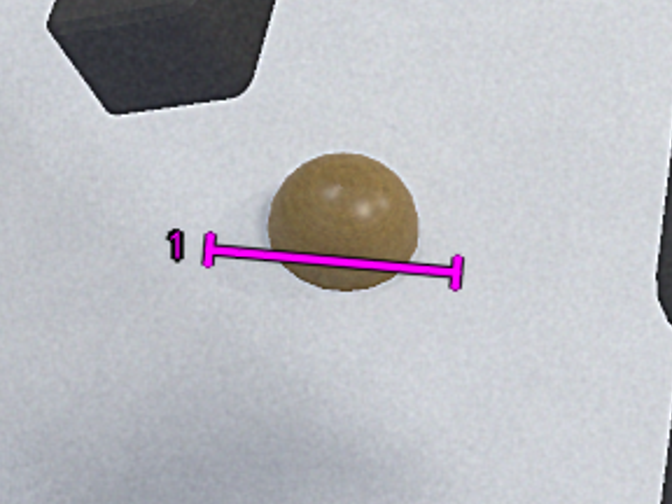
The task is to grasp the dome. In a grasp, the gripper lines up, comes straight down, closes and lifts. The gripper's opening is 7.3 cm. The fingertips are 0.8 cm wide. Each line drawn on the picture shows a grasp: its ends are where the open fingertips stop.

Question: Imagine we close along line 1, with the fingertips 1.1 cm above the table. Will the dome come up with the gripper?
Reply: No.
